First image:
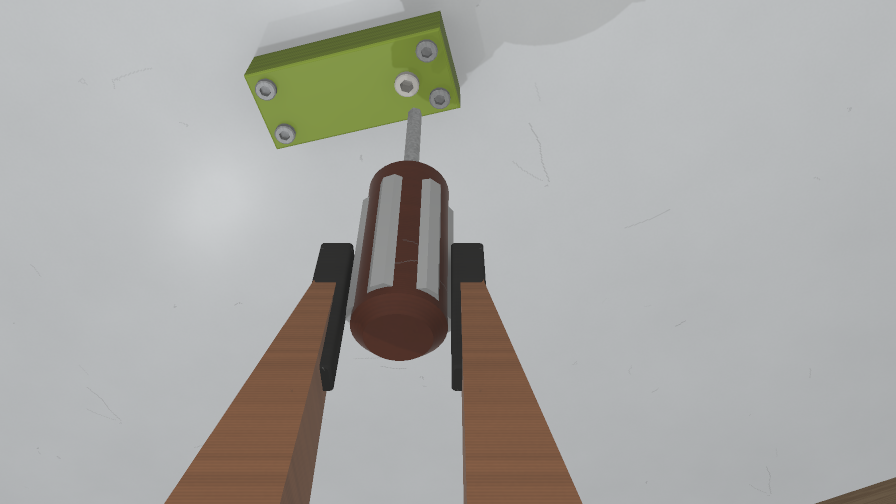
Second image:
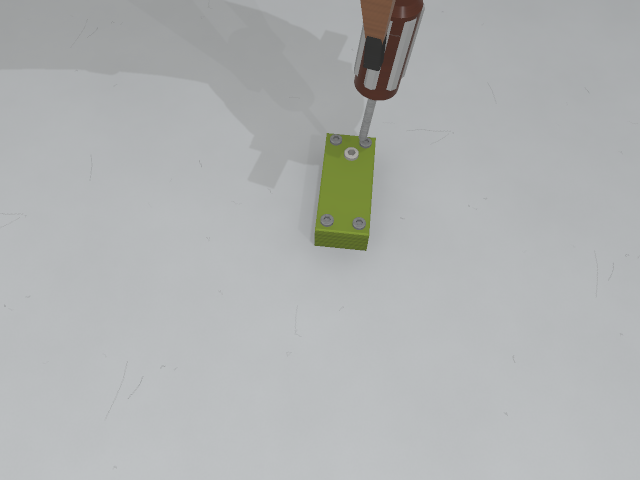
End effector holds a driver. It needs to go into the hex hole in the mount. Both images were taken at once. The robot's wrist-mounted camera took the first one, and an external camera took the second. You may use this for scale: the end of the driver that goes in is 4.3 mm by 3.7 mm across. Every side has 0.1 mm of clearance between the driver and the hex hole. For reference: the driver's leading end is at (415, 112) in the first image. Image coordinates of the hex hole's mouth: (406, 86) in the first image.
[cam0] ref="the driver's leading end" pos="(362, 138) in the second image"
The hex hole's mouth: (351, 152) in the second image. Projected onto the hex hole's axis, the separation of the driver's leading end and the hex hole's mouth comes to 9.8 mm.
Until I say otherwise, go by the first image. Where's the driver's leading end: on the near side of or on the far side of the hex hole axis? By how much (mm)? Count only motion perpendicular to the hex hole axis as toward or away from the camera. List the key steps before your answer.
The first image: leading end at (415, 112), hex hole at (406, 86)
The second image: leading end at (362, 138), hex hole at (351, 152)
Let g be the gap along the axis, d the offset away from the first image's camera, and s the offset to the right in the first image
s ≈ 3.3 mm
In the first image it looks 7.5 mm out along the axis: 0.42 g + 0.91 d - 0.02 s = 7.5
In the second image it looks 7.6 mm out along the axis: 0.64 g - 0.26 d + 0.73 s = 7.6
Solving: g = 9.7 mm, d = 3.8 mm
Answer: far side, 3.8 mm

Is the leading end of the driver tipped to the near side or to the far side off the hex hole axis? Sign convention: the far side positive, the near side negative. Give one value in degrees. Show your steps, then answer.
If it were straight, the driver would be seen about 27° from end-on
It's seen about 31° from end-on
Its tail end leans 31 - 27 = 4° to the far side, so its leading end points to the near side
Answer: -4
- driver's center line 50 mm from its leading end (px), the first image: (407, 216)
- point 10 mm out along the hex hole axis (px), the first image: (405, 100)
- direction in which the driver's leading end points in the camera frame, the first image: [0.00, -0.67, 0.74]
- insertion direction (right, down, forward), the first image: [0.00, -0.61, 0.79]
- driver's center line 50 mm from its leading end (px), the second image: (380, 68)
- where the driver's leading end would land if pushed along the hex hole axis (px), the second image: (360, 150)
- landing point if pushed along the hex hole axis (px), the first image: (416, 98)
